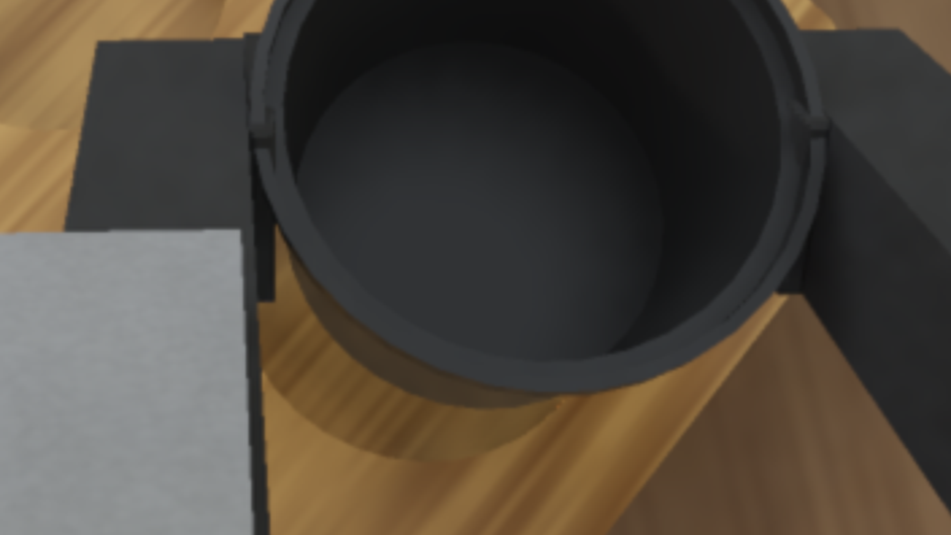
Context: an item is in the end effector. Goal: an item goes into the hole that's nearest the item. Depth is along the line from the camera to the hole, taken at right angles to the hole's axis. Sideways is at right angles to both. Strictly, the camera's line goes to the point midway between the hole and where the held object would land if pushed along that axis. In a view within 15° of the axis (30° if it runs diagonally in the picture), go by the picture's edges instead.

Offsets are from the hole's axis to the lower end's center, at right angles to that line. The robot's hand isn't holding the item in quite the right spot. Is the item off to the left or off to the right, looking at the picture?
It's off to the right.
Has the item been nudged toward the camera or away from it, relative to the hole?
Away from it
